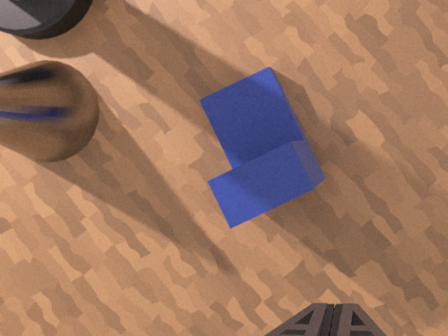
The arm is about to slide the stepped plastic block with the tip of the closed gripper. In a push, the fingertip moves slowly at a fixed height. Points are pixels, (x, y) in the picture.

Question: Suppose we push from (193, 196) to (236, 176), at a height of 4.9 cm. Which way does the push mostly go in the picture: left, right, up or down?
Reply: right

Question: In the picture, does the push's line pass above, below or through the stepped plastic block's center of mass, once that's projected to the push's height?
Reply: Through it

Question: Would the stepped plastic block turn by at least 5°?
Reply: No
